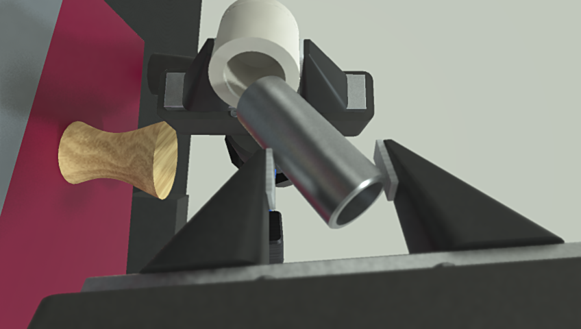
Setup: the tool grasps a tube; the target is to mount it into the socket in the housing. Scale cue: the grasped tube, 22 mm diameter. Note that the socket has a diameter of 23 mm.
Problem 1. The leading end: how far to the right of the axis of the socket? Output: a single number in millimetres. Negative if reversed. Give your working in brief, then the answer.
Leading end at x=262, y=102, socket at x=254, y=79
Gap along the axis ≈ 7.7 mm
Pushed straight in, it lands at x=264, y=89
Its miss has a component of 10.4 px right
Scale that way ≈ 2.69 px/mm
Offset = 10.4 / 2.69 = 3.9 mm
=> 3.9
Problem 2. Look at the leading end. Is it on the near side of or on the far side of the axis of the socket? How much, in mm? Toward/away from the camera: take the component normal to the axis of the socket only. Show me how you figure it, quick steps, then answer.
Leading end at x=262, y=102, socket at x=254, y=79
Gap along the axis ≈ 7.7 mm
Pushed straight in, it lands at x=264, y=89
Its miss has a component of 9.0 px to the far side
Scale that way ≈ 2.16 px/mm
Offset = 9.0 / 2.16 = 4.2 mm
=> 4.2 mm to the far side
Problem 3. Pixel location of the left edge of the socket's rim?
x=223, y=75
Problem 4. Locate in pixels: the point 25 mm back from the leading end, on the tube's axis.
x=303, y=145
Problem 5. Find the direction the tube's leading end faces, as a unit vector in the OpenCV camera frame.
[-0.57, -0.66, 0.49]
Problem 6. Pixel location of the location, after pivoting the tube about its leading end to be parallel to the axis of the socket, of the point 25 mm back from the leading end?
x=258, y=155
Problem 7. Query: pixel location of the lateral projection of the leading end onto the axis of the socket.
x=253, y=92
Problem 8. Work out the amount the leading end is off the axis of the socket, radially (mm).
5.7
